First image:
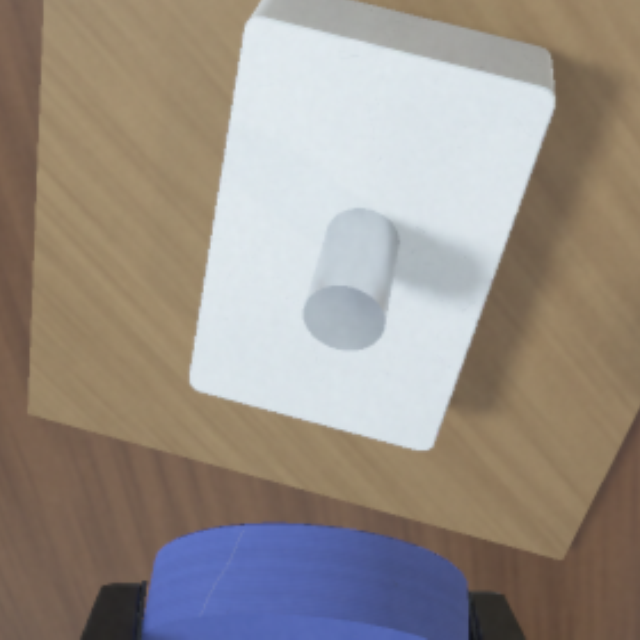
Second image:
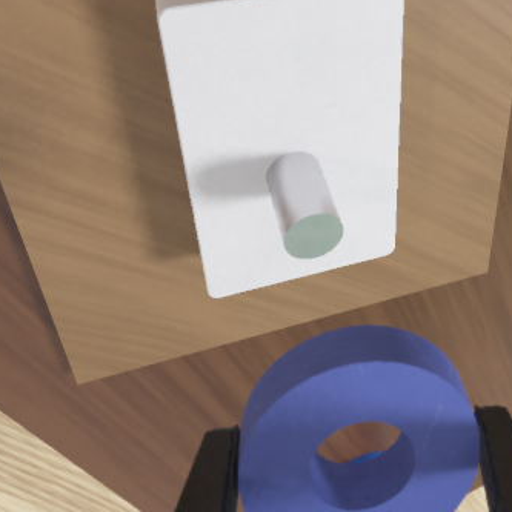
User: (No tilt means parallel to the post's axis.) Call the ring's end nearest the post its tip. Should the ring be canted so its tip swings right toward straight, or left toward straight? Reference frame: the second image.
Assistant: Left

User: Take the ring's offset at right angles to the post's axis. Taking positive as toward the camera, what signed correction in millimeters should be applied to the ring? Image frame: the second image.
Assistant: -3 mm

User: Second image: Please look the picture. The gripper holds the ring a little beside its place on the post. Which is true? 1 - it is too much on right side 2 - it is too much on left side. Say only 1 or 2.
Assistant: 2

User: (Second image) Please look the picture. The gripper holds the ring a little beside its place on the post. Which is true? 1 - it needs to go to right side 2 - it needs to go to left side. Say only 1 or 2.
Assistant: 1

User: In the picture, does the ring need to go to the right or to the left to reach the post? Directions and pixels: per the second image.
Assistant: It needs to go to the right.

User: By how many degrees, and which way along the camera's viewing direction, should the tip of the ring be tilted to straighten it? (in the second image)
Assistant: 18.5° toward the camera

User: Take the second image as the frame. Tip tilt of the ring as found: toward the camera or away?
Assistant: As found, the tip is tilted 18.5° away from the camera.
